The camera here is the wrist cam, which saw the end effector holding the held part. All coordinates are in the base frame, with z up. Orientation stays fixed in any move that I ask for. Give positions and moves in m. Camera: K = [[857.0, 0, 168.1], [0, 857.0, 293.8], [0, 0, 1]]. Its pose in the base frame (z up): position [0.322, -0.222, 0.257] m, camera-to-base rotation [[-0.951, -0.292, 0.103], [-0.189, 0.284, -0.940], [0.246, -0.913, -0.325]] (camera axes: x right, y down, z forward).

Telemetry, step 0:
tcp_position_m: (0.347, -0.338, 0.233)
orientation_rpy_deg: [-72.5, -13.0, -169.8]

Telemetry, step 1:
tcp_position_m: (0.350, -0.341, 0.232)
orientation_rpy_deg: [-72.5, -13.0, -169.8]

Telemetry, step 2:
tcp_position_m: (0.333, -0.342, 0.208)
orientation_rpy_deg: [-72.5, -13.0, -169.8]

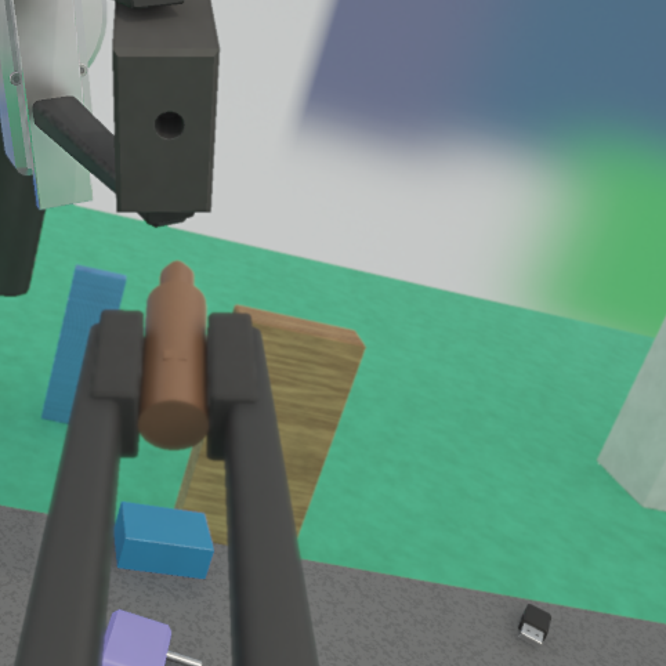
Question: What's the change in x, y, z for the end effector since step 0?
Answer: (-0.014, -0.004, -0.025)

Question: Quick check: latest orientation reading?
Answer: [-72.5, -13.0, -169.8]

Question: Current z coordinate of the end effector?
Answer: 0.208 m

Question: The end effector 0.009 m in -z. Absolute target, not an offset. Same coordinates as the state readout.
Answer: (0.333, -0.342, 0.199)

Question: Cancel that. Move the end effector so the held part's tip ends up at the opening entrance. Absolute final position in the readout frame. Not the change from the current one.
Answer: (0.348, -0.392, 0.223)
